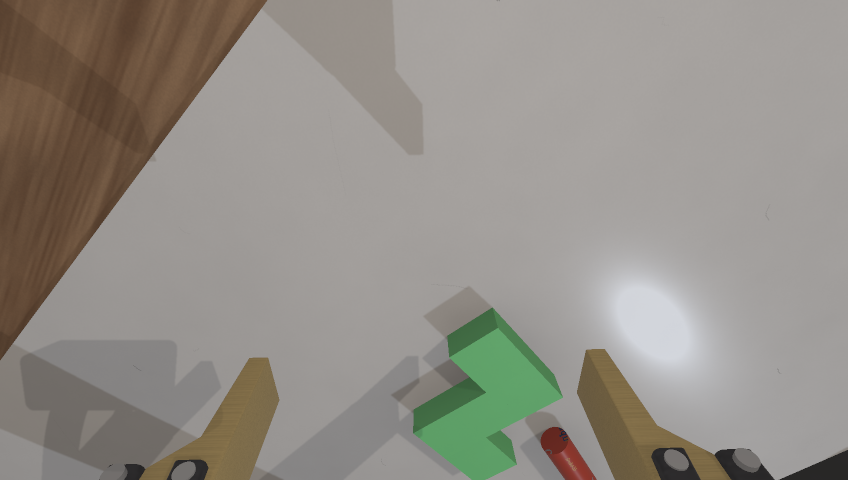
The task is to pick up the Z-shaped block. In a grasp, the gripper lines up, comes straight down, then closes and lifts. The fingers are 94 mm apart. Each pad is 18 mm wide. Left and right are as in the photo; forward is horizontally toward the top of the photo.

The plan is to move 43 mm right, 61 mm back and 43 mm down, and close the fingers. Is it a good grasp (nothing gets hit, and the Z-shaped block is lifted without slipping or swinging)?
No
